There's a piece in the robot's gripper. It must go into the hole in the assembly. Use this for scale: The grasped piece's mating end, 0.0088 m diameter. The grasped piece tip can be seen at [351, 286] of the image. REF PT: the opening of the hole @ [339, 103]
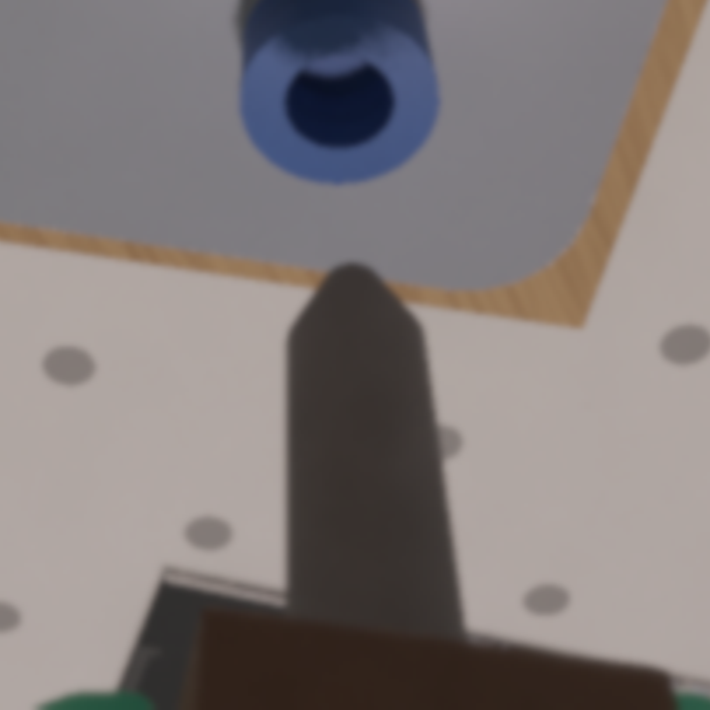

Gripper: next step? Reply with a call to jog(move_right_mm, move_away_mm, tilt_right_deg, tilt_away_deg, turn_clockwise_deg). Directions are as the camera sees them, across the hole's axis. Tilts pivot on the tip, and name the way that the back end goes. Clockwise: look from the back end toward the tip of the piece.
jog(0.1, 0.0, 0, 0, 0)

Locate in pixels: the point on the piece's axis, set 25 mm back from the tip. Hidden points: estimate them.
[377, 660]

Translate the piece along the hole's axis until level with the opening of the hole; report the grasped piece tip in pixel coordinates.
[338, 103]

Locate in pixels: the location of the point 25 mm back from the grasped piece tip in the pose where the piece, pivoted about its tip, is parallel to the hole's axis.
[378, 660]

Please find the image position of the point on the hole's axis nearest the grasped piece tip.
[353, 285]

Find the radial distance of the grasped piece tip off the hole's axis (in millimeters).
0.1 mm

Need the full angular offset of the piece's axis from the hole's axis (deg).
0 degrees
